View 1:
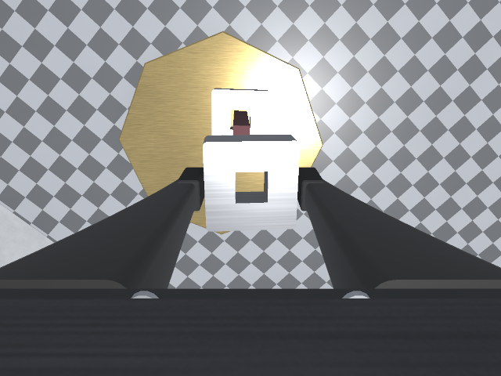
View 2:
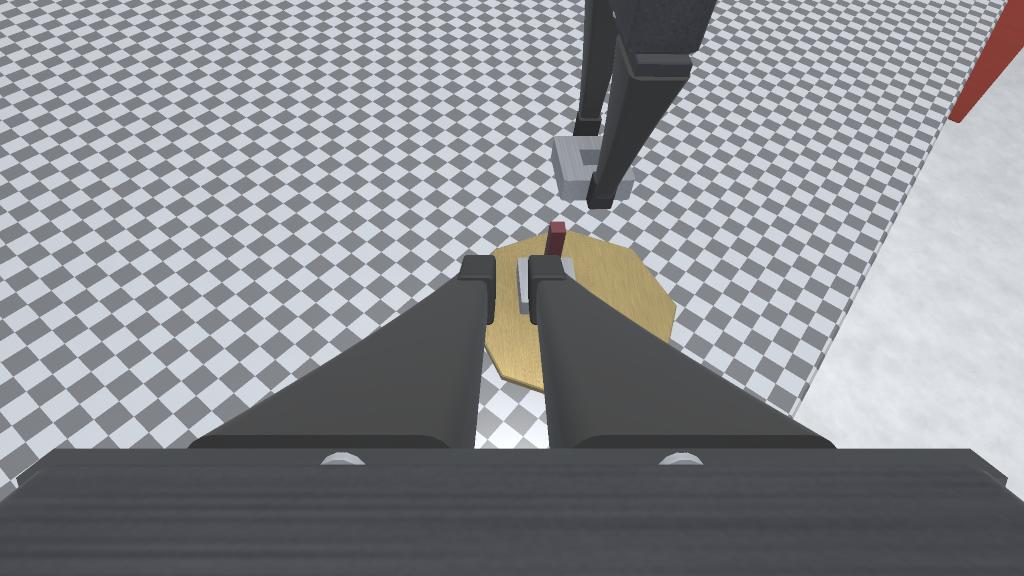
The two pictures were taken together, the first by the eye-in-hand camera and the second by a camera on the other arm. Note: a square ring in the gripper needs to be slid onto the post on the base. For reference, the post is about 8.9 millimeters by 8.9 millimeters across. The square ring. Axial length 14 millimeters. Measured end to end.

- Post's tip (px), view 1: (241,134)
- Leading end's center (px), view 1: (249,177)
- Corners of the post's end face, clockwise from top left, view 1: (233,125), (250,125), (249,142), (232,142)
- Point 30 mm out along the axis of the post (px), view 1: (242,146)
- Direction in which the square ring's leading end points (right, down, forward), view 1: [-0.08, -0.33, 0.94]
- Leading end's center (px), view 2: (588,177)
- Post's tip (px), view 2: (558,226)
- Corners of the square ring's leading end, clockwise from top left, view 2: (550,155), (614,155), (629,200), (560,201)
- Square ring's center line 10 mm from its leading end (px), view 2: (592,162)
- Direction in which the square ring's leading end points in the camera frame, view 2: [-0.07, 0.63, 0.77]
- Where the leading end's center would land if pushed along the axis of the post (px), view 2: (578,222)
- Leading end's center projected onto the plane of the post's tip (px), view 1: (247,157)
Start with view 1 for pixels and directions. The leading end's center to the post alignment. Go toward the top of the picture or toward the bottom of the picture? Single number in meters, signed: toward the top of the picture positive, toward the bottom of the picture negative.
+0.013
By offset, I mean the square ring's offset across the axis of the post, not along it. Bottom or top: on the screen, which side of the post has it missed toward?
bottom
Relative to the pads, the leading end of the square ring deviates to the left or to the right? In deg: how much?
Left, 4°
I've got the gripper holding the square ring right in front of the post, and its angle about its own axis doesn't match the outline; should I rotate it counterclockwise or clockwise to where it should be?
Rotate it 2° clockwise.
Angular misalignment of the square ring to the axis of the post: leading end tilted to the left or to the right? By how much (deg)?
Left, 3°
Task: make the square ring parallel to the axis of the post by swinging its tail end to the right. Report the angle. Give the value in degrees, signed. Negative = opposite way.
-3
